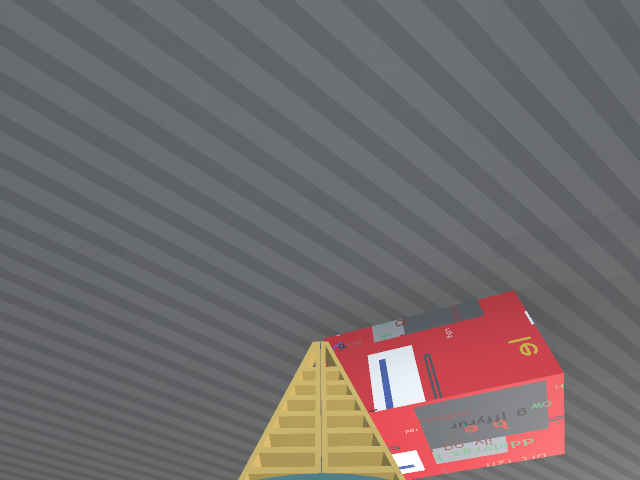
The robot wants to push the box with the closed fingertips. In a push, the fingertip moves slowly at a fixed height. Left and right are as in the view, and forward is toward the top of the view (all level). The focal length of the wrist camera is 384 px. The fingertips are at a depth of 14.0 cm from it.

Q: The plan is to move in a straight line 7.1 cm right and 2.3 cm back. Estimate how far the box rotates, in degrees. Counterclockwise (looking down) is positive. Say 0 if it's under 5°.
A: -17

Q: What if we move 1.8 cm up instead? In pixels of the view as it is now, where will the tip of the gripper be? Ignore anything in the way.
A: (320, 394)
